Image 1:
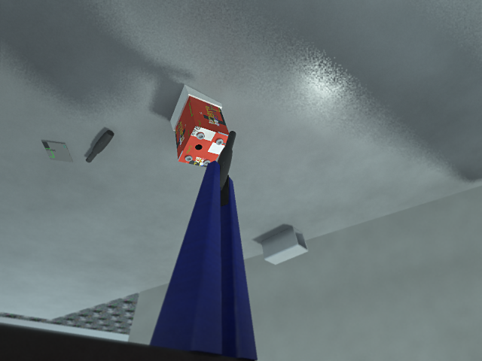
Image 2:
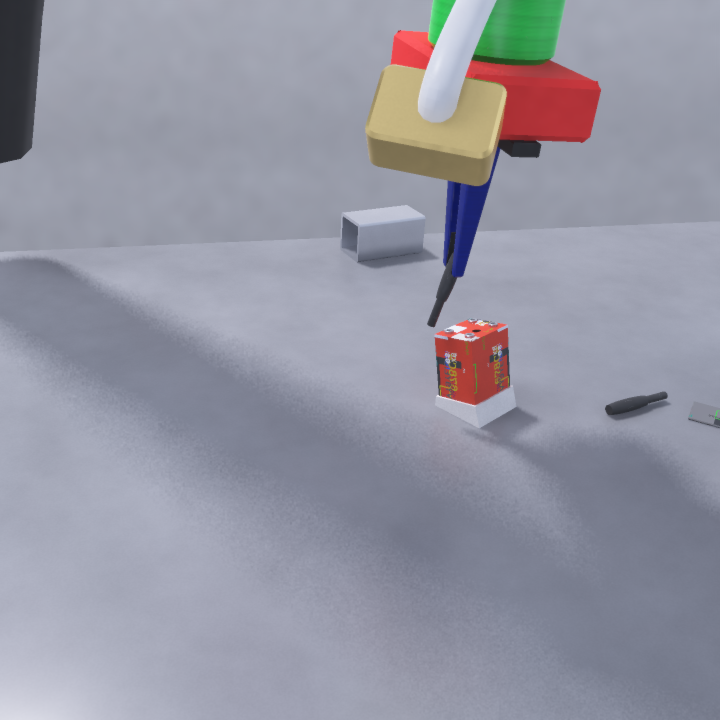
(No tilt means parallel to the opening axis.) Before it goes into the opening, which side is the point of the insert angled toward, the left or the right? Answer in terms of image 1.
It's angled toward the right.
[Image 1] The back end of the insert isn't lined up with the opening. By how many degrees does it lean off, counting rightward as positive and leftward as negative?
-24.0°
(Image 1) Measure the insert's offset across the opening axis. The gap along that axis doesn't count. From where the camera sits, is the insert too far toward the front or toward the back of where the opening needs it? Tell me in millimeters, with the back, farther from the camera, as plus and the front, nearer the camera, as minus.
-10.6 mm
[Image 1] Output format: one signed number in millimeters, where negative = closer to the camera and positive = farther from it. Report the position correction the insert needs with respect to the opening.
10.6
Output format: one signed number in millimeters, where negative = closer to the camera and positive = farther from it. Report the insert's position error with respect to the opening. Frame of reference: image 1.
-10.6
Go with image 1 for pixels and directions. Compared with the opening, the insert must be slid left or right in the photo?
Left
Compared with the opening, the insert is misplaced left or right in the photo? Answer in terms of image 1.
Right
